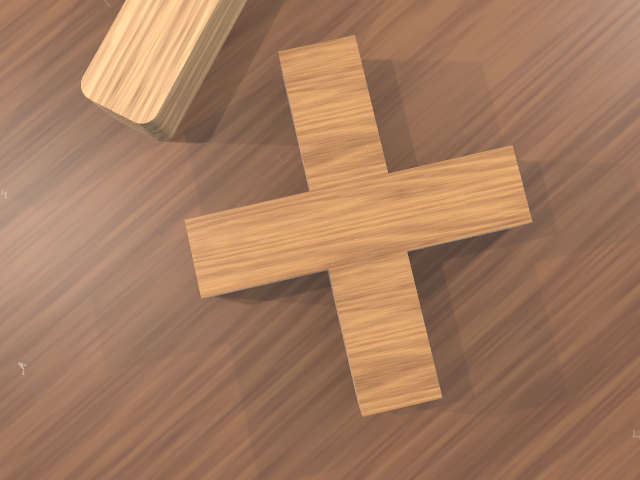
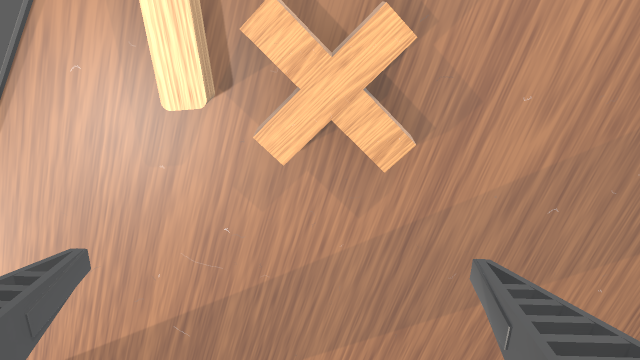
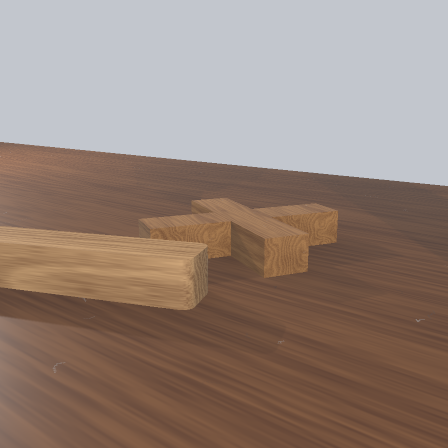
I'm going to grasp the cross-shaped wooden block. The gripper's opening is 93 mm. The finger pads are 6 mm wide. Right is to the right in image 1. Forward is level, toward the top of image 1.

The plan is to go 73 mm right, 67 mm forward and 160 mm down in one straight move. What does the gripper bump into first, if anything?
Nothing
